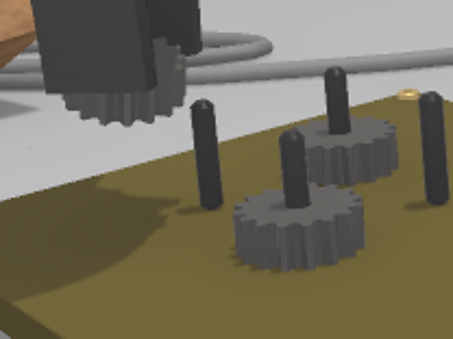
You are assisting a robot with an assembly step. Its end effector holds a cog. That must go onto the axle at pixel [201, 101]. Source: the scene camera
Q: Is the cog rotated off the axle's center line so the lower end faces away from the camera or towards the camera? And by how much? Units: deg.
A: away, 14.1 deg
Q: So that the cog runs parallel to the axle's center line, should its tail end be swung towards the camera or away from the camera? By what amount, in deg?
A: away, 14.1 deg
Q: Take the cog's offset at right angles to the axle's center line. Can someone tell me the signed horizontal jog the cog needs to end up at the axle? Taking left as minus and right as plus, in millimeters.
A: +17.3 mm
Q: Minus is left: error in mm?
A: -17.3 mm
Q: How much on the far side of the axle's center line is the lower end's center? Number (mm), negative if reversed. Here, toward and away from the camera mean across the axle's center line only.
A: -2.7
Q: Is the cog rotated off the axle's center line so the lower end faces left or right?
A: left
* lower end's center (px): (124, 96)
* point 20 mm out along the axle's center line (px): (192, 16)
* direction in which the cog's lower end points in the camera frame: [-0.05, 0.91, 0.41]
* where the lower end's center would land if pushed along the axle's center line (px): (125, 112)
